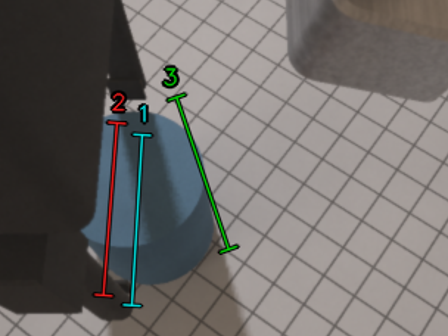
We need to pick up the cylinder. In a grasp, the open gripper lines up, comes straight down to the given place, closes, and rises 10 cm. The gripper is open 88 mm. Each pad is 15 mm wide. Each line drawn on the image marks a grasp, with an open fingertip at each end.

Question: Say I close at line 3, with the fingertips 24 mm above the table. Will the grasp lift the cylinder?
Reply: No.
